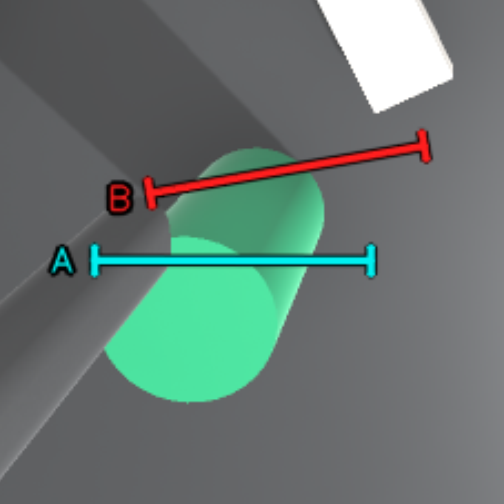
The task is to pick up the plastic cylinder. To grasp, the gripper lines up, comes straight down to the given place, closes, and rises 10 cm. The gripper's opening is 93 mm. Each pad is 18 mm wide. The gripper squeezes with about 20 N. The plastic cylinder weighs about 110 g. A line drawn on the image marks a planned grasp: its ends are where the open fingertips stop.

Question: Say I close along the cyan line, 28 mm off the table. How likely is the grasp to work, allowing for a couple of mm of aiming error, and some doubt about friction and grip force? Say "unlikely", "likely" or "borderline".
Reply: likely
